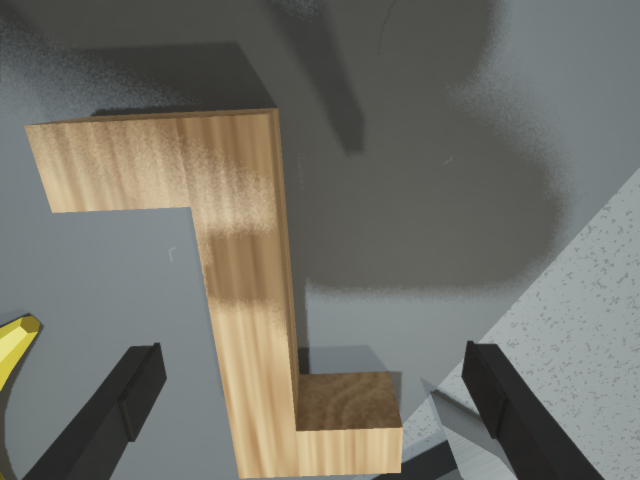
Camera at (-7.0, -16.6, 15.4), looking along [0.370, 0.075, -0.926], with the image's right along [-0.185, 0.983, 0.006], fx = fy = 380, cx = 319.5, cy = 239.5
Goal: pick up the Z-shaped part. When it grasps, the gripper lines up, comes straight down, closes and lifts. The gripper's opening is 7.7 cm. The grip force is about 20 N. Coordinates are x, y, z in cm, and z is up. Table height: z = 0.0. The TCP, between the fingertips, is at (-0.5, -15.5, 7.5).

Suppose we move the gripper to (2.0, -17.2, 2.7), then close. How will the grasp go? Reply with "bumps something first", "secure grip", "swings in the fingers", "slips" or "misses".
secure grip
